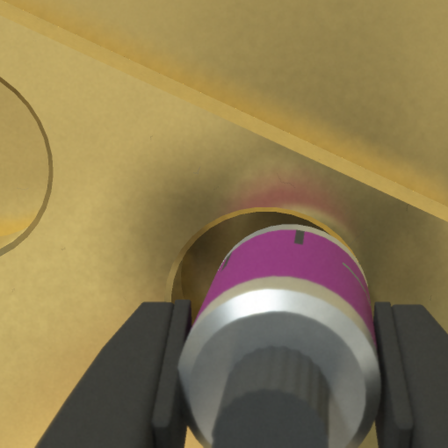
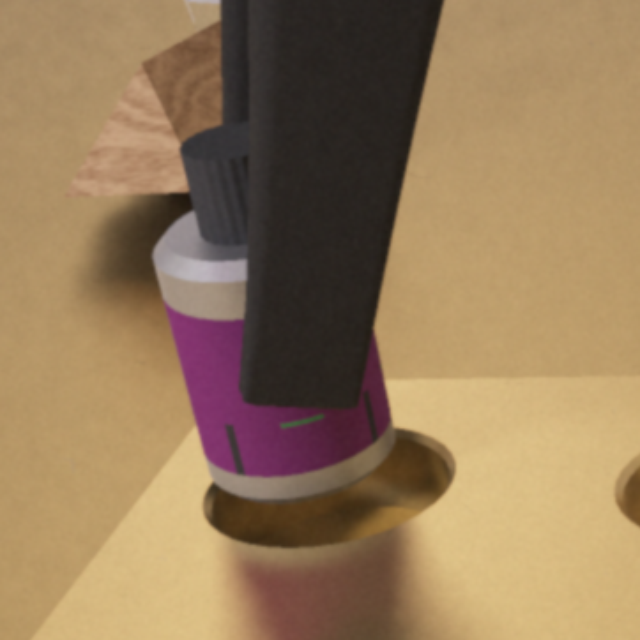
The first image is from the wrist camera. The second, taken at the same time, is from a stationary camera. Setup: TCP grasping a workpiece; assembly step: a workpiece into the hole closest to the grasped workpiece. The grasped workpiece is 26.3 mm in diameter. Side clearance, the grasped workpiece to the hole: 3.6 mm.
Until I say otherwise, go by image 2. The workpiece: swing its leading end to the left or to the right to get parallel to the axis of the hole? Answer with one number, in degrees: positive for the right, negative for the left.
-1.1
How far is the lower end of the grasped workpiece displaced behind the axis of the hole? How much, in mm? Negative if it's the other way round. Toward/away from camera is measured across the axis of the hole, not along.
4.2
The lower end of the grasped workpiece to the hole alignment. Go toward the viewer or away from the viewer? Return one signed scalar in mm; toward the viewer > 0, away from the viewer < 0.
4.2
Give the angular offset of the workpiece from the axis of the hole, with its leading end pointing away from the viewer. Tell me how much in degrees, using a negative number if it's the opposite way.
2.4
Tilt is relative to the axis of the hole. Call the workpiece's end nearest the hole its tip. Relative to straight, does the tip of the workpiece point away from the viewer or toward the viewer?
away
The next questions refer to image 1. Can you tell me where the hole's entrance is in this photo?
(266, 306)
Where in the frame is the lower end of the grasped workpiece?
(291, 296)
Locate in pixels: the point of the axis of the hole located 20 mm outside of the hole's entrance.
(261, 355)
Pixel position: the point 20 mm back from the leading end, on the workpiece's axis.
(284, 342)
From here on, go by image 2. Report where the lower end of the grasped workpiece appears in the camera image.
(305, 462)
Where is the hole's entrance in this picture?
(330, 483)
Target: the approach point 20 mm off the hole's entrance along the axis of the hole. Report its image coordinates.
(304, 356)
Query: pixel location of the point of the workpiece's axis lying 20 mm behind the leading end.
(276, 337)
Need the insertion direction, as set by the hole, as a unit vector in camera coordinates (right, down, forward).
[0.07, 0.87, 0.48]
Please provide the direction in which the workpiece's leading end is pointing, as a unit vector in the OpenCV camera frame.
[0.08, 0.85, 0.52]
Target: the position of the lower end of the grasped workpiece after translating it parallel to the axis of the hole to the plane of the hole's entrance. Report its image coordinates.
(307, 474)
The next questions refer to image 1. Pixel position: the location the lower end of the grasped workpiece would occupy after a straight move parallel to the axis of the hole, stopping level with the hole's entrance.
(291, 292)
